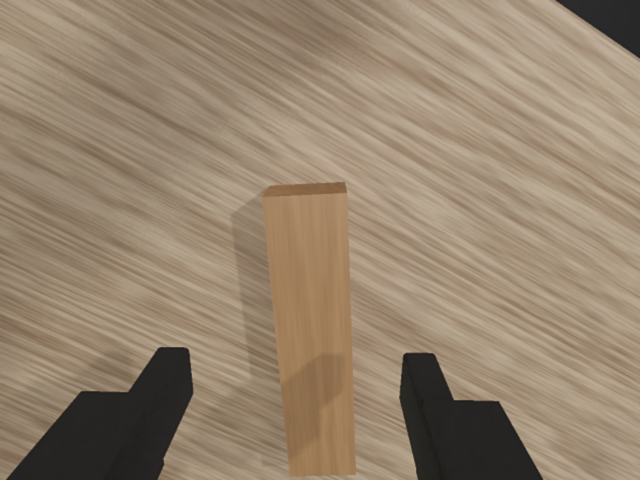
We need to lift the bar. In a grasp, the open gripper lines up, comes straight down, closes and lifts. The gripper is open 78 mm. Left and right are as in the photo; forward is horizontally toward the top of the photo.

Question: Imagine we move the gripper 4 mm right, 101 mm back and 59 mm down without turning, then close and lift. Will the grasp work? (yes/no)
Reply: yes

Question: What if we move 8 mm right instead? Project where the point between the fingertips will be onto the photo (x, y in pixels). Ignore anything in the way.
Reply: (316, 371)

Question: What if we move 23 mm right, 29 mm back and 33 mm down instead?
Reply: (350, 380)

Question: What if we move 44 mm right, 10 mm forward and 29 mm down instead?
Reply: (402, 312)

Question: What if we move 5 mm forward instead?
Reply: (296, 360)
